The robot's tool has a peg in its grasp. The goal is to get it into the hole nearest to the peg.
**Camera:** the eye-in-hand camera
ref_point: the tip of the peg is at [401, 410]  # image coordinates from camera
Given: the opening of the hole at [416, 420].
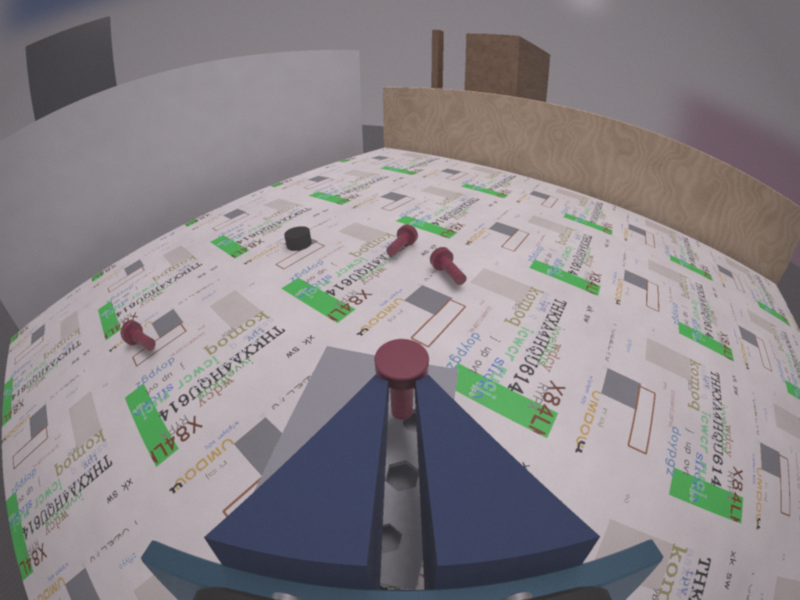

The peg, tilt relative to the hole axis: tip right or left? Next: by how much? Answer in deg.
0°
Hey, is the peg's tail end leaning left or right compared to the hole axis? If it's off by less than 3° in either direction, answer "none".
none
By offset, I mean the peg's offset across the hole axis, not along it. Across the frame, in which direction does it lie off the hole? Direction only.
left
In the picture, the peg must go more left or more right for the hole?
More right
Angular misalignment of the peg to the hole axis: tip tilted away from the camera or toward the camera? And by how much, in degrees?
0°
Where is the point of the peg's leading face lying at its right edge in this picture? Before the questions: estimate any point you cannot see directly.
[412, 410]
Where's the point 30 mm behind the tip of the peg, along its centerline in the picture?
[401, 370]
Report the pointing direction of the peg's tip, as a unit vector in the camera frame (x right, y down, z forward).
[0.01, 0.78, 0.63]
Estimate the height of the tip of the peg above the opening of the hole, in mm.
8.5 mm
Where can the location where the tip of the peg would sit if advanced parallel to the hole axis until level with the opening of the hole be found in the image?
[401, 419]
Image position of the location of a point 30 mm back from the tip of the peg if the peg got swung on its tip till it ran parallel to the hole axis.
[401, 370]
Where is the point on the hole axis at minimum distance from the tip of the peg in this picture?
[416, 411]
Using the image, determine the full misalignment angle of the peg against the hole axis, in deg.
0°
